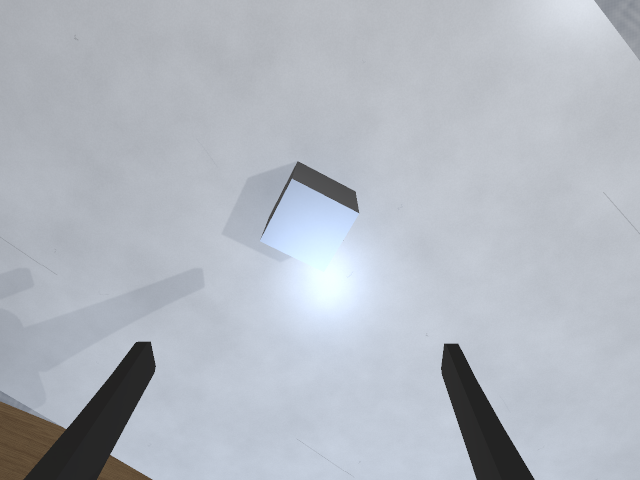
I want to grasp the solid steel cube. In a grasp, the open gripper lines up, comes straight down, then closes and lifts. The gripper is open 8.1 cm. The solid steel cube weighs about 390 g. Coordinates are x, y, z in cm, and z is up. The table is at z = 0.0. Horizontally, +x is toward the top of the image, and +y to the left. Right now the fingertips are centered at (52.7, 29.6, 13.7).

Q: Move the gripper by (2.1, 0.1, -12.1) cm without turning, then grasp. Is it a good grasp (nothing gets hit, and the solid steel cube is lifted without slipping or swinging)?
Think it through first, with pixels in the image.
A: Open fingertips: (233, 171) and (389, 170)
Their height above the table: 1.5 cm
Way in: clear.
The fingers overlap it by 2.1 cm from their tips.
They meet a corner or a slope.
That's too steep for friction to hold.
Answer: No

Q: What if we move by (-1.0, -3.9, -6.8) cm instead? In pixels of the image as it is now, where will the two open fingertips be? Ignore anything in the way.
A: (305, 273) and (493, 274)

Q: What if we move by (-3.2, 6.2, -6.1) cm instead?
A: (78, 321) and (258, 322)

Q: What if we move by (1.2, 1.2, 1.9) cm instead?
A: (61, 363) and (414, 366)

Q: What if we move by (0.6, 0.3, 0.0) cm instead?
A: (140, 335) and (435, 337)
